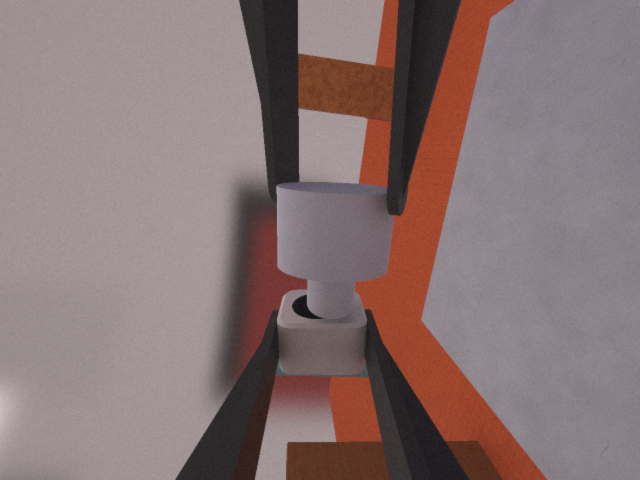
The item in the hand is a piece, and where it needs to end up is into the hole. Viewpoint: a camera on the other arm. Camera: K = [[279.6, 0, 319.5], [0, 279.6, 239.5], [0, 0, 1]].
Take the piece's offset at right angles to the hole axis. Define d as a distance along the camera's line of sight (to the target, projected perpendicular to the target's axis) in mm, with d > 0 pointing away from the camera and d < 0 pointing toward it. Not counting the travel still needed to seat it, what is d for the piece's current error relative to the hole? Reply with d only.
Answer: -6.4
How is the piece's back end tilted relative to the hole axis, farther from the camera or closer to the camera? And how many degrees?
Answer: 1° closer
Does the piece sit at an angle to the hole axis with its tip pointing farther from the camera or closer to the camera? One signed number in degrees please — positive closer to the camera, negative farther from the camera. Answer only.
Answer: -1
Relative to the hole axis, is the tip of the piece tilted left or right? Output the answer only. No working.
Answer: left
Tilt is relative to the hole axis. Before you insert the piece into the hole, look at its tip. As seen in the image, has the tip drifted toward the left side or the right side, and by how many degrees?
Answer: The left side, 2 degrees
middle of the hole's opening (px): (316, 305)
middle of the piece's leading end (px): (330, 305)
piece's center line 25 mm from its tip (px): (332, 264)
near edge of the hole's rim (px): (315, 318)
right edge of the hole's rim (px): (339, 305)
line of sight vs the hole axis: 59°
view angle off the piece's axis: 58°
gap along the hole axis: 3.3 mm
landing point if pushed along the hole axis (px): (330, 311)
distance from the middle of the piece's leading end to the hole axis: 10.1 mm
